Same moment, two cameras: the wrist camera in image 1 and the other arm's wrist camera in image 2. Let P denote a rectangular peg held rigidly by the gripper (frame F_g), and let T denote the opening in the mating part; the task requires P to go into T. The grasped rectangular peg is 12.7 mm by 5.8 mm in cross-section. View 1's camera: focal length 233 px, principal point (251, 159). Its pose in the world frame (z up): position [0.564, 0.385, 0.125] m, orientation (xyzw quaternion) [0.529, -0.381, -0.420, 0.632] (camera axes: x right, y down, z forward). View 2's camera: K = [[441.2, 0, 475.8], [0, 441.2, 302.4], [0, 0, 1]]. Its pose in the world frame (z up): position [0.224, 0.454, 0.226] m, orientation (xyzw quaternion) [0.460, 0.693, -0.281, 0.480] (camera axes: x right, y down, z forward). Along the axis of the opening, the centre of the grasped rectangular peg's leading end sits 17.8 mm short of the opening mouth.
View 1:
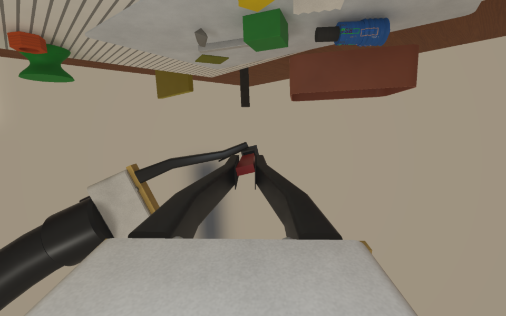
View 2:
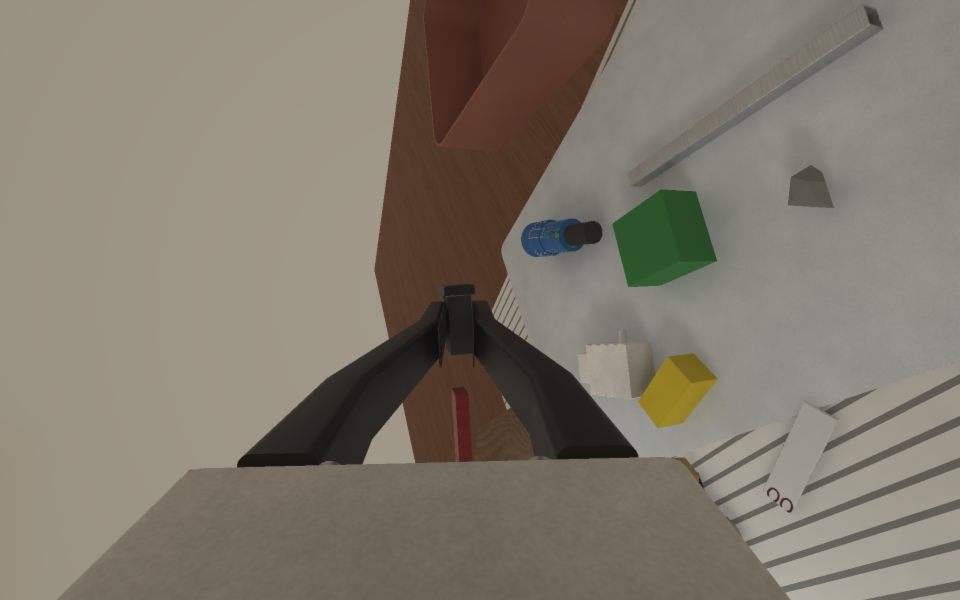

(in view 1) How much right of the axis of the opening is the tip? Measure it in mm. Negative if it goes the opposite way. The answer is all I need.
0
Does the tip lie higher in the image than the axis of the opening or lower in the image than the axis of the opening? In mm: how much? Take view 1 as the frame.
1 mm lower
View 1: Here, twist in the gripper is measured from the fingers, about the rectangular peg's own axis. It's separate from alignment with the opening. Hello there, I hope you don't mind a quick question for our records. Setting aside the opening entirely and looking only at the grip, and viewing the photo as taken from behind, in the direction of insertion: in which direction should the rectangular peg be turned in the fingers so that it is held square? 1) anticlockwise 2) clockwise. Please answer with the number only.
2
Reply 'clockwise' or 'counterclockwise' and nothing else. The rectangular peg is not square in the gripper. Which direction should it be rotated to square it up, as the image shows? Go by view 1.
clockwise
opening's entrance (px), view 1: (249, 154)
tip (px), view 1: (248, 157)
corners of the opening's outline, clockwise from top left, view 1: (242, 152), (254, 150), (255, 155), (244, 158)
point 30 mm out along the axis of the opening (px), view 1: (248, 157)
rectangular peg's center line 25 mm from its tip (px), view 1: (247, 160)
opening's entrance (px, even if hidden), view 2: (459, 351)
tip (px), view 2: (459, 390)
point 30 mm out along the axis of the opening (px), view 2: (463, 416)
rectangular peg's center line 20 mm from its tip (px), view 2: (462, 434)
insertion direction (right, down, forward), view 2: [-0.05, -1.00, -0.07]
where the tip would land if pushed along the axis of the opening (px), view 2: (457, 351)
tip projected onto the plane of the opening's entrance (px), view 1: (249, 155)
